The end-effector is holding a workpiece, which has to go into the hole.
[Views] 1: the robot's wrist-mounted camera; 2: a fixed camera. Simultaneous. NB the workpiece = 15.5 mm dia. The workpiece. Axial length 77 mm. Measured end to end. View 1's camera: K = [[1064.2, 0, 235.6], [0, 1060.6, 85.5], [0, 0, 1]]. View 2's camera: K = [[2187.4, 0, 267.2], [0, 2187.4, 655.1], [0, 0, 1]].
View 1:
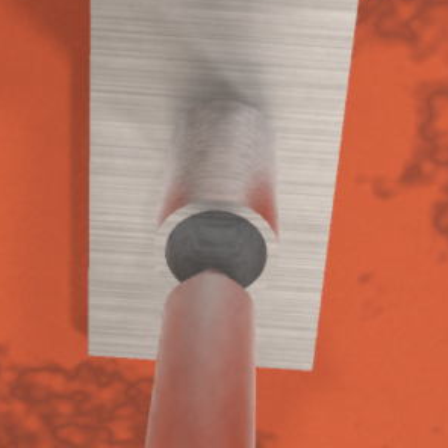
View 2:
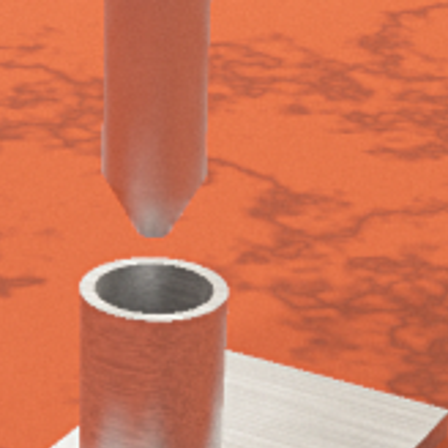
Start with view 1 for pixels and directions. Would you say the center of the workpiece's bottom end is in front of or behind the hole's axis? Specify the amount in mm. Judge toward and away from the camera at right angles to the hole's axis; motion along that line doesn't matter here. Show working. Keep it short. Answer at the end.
View 1: tip at (212, 280), hole at (216, 253)
View 2: tip at (153, 231), hole at (154, 288)
Let g be the gap along the axis, d the offset away from view 1's camera, and s the offset to the right in view 1
s ≈ -0.4 mm
In view 1 it looks 4.7 mm out along the axis: 0.57 g + 0.82 d = 4.7
In view 2 it looks 8.6 mm out along the axis: 0.91 g + 0.37 d + 0.2 s = 8.6
Solving: g = 10.0 mm, d = -1.3 mm
So: 1.3 mm in front
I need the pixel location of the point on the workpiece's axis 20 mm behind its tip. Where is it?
(206, 356)
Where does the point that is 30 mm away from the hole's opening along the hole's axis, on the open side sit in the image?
(208, 362)
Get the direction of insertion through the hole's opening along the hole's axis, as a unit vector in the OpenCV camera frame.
[0.03, -0.44, 0.90]
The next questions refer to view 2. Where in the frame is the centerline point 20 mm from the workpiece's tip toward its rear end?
(155, 105)
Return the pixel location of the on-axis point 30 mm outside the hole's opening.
(158, 103)
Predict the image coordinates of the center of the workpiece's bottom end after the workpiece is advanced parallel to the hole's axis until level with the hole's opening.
(152, 292)
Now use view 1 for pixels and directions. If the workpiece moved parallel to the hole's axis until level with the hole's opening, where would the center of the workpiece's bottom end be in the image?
(214, 247)
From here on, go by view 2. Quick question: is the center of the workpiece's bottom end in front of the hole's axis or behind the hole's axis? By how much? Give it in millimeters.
1.4 mm in front
